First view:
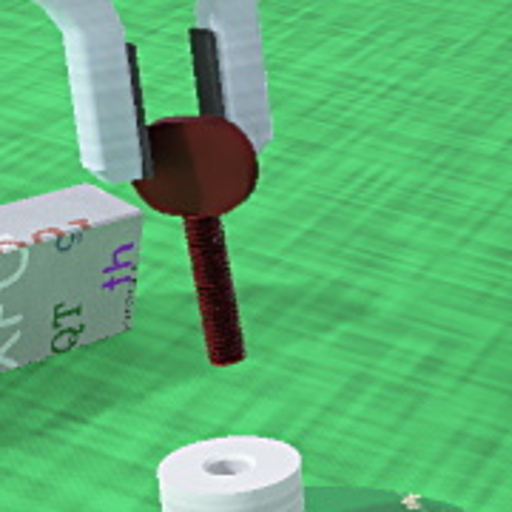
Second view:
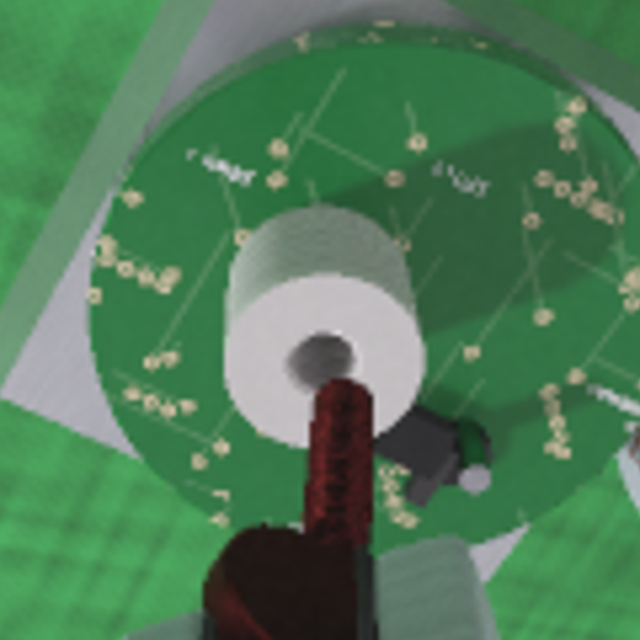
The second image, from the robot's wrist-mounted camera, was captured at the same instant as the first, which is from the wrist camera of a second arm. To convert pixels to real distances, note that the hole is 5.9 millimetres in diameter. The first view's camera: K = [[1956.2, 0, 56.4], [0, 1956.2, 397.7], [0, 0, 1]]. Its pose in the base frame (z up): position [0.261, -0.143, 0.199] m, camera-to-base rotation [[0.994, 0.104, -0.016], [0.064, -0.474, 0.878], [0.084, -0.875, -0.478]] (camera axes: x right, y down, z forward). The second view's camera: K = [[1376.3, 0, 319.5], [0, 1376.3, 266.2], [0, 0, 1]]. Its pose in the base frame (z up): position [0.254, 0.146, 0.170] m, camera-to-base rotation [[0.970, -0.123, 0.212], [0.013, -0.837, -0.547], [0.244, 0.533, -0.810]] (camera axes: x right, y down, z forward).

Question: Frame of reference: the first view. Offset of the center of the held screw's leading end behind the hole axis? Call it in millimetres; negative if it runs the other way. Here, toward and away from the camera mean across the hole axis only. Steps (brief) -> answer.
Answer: The first view: tip at (227, 359), hole at (228, 464)
The second view: tip at (343, 402), hole at (324, 364)
Let g be the gap along the axis, d the offset away from the first view's camera, and s the offset to the right in the first view
s ≈ 1.2 mm
In the first view it looks 13.1 mm out along the axis: 0.92 g + 0.39 d = 13.1
In the second view it looks 3.1 mm out along the axis: 0.5 g - 0.86 d + 0.03 s = 3.1
Solving: g = 12.6 mm, d = 3.8 mm
So: 3.8
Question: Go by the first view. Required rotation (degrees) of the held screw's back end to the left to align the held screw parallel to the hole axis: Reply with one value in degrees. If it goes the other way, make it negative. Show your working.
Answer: Tip at (227, 359)
30 mm back along its center line: (185, 130)
If it were straight, that would be at (205, 125)
The difference has a component of 19.7 px to the left
At about 8.36 px/mm, that's 19.7 / 8.36 = 2.4 mm
Its back end leans asin(2.4 / 30) = 5° that way, so its tip points to the right
So: -5
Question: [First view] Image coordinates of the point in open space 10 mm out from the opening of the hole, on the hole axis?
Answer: (221, 390)
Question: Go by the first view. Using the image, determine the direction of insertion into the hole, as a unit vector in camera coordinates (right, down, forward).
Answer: [0.12, 0.93, 0.35]
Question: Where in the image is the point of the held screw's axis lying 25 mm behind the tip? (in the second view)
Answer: (331, 618)
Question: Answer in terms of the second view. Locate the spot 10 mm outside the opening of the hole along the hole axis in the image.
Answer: (328, 425)
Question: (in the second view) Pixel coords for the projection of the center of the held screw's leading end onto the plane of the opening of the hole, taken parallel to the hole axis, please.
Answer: (336, 326)
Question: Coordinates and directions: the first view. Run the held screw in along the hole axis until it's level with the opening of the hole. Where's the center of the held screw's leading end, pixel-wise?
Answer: (236, 451)
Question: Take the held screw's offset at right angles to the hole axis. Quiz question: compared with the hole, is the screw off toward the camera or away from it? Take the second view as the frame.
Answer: Toward it
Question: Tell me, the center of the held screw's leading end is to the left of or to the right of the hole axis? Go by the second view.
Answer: Right
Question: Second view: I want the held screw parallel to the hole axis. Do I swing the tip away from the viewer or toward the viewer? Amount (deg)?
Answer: Away, 1 degree
